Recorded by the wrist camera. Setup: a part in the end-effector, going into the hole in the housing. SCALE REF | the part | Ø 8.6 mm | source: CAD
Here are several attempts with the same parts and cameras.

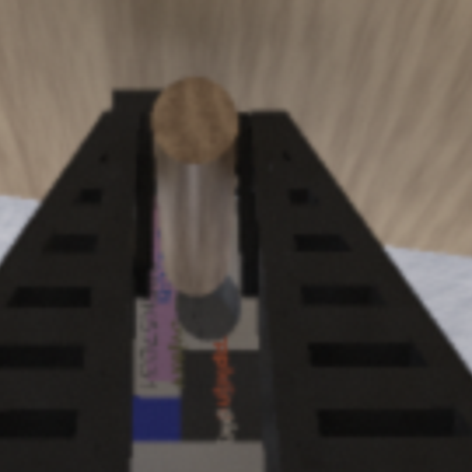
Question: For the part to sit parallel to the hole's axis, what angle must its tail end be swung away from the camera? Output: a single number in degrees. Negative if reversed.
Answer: +4.6

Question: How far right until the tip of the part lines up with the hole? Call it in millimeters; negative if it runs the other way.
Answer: +2.5
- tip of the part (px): [196, 257]
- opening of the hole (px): [208, 303]
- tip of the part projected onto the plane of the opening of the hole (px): [187, 316]

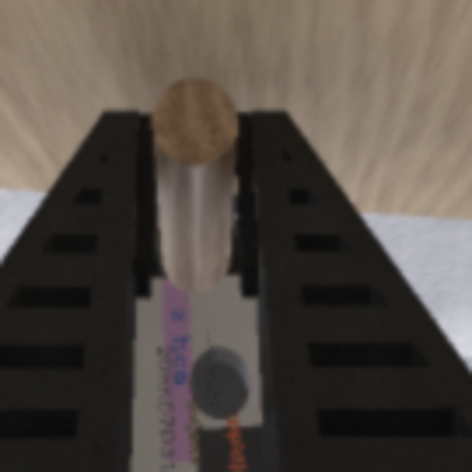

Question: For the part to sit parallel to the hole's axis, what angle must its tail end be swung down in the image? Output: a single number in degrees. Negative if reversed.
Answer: 0.0

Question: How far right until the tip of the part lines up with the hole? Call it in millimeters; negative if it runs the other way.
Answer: +3.5
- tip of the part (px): [195, 254]
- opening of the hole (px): [220, 382]
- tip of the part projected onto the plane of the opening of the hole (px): [196, 349]
